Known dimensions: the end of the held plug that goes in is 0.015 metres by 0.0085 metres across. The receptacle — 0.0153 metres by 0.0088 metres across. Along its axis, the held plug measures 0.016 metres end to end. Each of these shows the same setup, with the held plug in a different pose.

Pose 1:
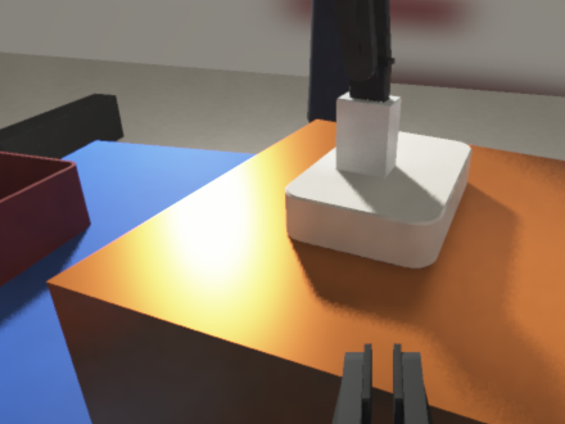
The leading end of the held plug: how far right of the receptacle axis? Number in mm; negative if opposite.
-0.1

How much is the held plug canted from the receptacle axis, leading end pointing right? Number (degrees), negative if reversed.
0

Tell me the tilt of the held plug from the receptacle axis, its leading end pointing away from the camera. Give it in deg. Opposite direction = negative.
0

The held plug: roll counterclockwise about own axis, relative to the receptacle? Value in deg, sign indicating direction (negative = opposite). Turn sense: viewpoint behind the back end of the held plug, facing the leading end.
0

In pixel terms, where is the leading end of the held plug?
(369, 96)

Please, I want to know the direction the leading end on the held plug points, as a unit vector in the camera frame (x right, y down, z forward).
[-0.06, 0.90, 0.44]

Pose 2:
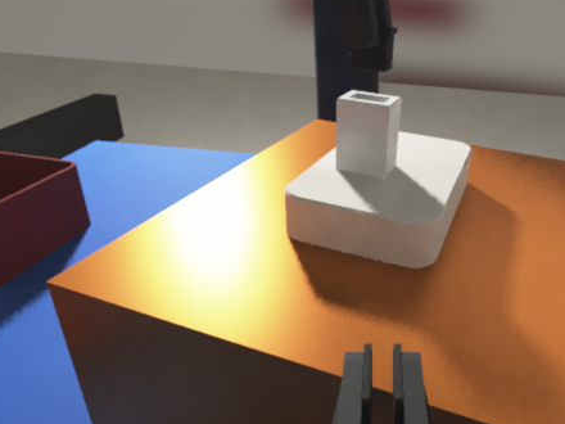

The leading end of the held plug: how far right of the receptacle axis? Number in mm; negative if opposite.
0.0

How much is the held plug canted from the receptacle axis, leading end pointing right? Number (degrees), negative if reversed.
0

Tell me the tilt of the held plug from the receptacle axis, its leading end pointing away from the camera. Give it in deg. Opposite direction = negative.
0

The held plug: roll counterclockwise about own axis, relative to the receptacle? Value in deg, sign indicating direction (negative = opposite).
0

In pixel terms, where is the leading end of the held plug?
(371, 68)

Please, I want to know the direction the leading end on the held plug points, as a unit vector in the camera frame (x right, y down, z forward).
[-0.06, 0.90, 0.44]

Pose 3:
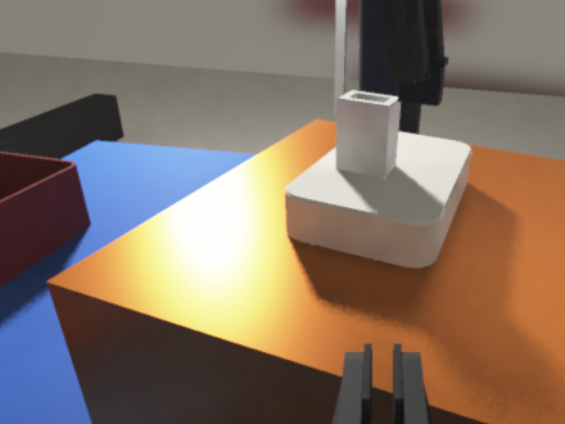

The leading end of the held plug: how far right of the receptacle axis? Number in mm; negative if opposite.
+19.5

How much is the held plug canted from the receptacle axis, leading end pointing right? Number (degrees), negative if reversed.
+2

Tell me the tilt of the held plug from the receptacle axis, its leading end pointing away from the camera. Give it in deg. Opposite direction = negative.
-1

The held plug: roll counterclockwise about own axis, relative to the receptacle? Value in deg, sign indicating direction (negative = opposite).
+2

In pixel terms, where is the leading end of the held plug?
(420, 101)

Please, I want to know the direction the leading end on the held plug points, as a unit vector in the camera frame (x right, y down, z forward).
[-0.03, 0.90, 0.43]

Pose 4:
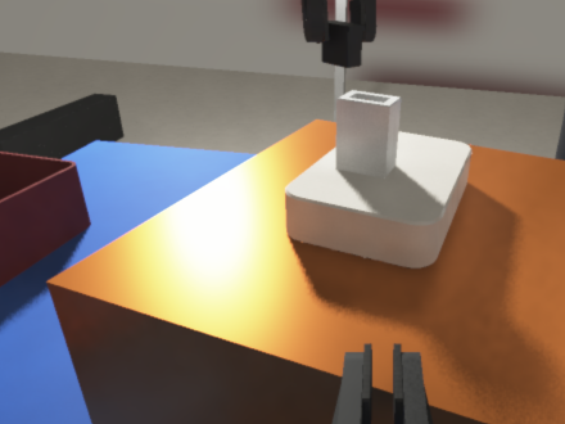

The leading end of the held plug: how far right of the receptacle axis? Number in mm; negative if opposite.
-12.1

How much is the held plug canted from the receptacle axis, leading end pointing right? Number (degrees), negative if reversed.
0

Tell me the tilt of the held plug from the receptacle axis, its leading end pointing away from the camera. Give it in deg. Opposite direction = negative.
0

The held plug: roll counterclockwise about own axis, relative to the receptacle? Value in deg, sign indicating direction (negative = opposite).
-22

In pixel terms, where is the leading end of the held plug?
(341, 64)

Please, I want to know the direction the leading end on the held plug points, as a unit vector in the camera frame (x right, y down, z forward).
[-0.06, 0.90, 0.44]

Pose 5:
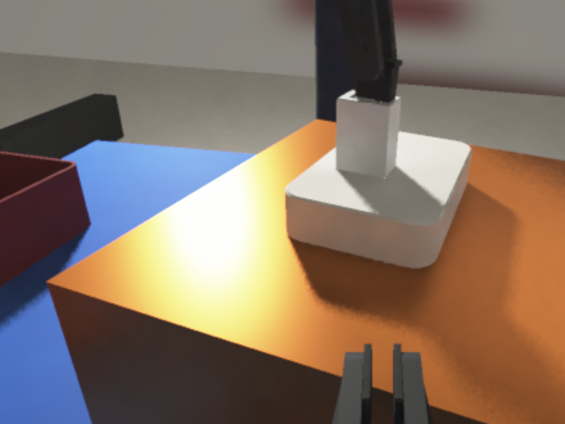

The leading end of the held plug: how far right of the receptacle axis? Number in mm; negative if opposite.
+2.2

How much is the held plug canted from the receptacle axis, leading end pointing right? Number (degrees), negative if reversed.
-3

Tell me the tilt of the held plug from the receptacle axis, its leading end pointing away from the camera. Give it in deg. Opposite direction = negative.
-1

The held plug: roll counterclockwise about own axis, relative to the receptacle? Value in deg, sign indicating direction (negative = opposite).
-3

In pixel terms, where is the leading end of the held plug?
(375, 97)

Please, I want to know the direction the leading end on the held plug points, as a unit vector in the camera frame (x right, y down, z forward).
[-0.11, 0.90, 0.42]

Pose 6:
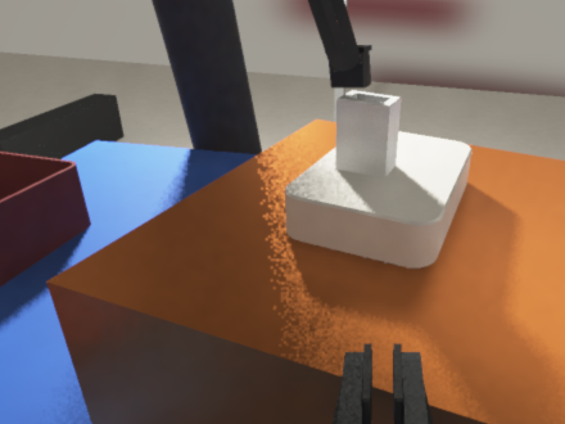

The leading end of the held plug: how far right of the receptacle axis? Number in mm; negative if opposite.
-7.7

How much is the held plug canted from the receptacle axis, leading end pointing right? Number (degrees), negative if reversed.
+7

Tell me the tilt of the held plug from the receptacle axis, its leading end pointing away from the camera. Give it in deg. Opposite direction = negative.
-3

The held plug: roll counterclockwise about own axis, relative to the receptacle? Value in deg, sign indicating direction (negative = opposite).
+1

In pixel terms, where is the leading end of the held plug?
(351, 86)

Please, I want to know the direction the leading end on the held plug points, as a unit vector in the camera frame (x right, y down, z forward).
[0.06, 0.92, 0.39]

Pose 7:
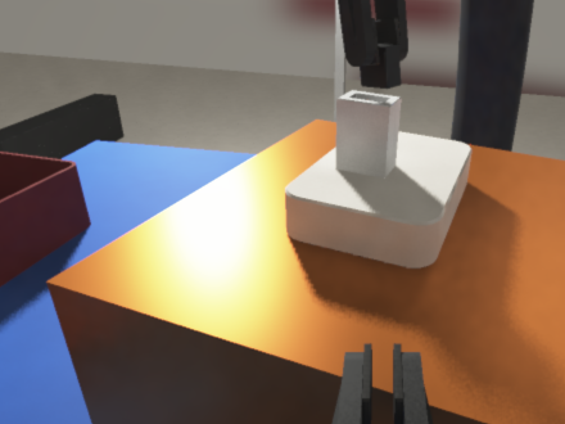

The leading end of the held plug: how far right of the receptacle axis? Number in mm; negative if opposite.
+4.3

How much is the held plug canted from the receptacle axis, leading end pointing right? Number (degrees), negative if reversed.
+8

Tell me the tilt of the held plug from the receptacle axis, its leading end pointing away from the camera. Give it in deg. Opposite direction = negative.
-3

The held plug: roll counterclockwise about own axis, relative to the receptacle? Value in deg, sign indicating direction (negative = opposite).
-25

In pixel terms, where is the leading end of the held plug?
(381, 85)

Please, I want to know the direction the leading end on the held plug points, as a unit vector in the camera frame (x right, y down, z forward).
[0.08, 0.92, 0.39]
